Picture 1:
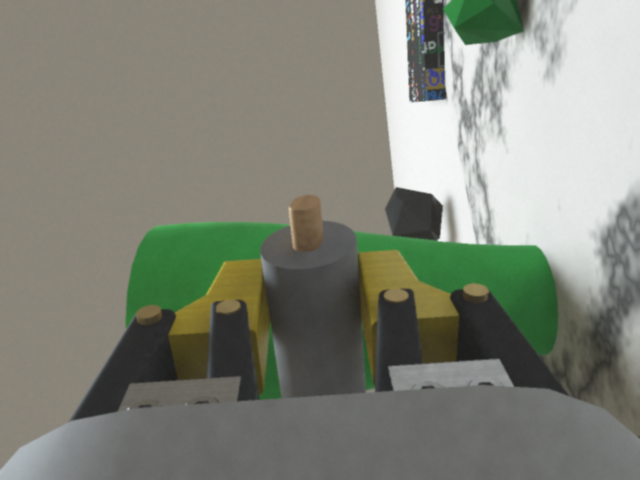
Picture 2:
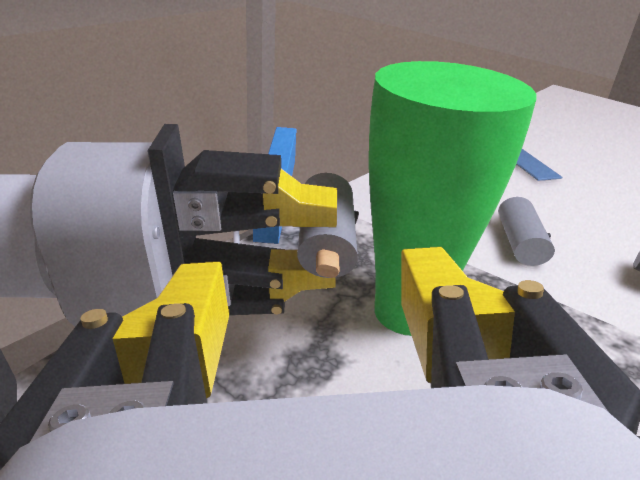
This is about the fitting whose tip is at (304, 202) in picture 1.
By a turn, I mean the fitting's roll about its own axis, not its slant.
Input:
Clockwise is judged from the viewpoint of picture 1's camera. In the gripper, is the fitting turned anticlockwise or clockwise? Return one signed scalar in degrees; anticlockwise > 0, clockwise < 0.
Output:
-16
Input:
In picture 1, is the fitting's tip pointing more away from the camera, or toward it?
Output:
Toward
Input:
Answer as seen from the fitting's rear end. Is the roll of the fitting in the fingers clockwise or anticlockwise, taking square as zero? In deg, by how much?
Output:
Anticlockwise, 16 deg
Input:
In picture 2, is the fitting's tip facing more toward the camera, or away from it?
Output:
Toward
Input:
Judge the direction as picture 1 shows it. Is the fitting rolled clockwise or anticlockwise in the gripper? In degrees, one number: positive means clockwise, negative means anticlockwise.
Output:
+16
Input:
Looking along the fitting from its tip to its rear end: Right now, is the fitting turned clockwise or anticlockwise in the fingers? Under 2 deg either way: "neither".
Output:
Clockwise
